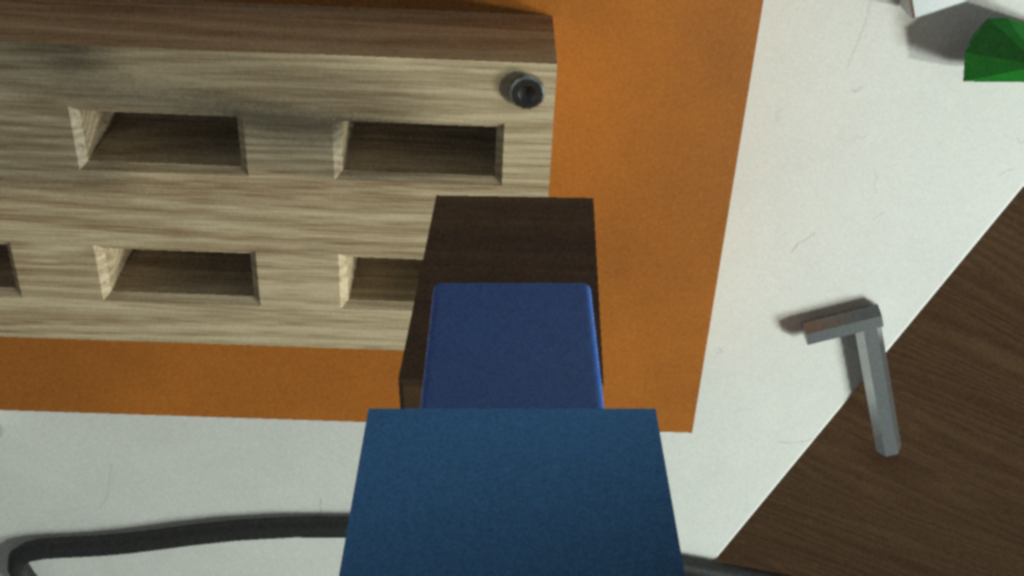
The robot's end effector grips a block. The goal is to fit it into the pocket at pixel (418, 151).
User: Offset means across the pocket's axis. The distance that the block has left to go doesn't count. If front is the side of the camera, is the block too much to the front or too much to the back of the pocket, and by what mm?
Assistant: Too much to the back, 3.0 mm.
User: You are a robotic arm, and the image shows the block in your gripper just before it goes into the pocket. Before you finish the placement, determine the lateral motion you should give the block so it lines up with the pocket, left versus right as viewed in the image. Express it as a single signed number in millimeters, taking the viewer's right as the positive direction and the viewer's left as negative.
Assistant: -19.7 mm
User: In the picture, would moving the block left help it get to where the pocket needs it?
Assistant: Yes
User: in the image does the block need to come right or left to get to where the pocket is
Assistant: left
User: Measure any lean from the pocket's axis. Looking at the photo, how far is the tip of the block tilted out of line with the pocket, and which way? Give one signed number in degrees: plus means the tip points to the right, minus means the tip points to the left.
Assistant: 2°
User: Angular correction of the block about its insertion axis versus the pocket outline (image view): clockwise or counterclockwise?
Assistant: clockwise
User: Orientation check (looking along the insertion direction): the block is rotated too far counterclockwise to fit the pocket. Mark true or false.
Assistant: True
